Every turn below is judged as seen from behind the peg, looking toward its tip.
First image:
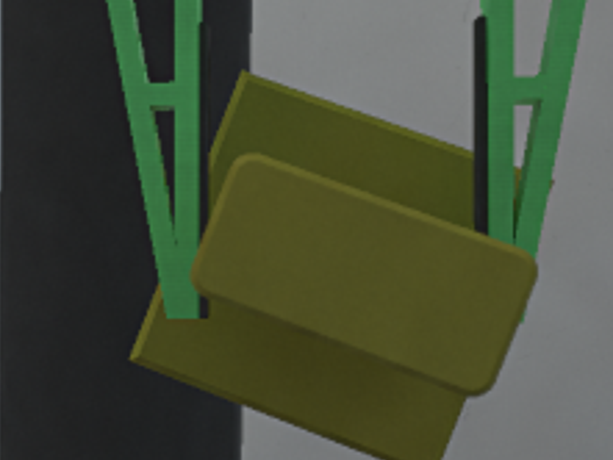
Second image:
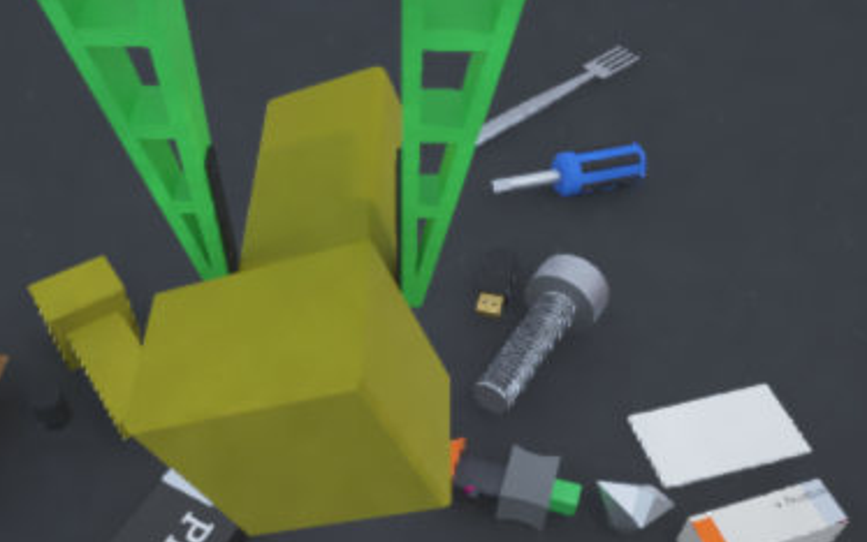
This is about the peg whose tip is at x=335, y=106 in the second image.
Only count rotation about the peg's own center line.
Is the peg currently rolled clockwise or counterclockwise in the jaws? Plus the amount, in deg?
Counterclockwise, 21°
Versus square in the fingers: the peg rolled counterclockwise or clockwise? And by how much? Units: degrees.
Counterclockwise, 21°
